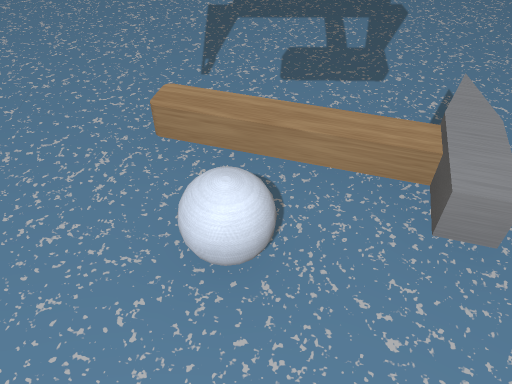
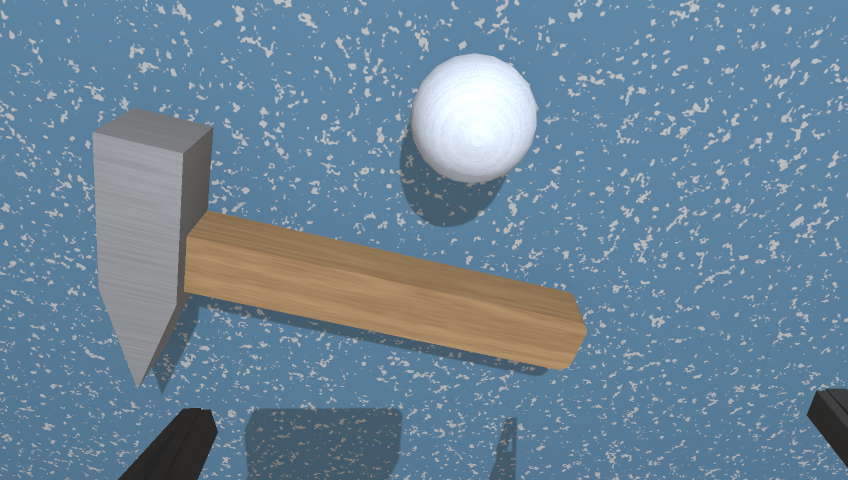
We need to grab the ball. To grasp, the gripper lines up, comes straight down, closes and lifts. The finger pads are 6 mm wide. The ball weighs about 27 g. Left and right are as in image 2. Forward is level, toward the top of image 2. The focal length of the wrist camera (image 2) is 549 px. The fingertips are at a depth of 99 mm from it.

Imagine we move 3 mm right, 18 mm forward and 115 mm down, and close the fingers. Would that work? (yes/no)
yes
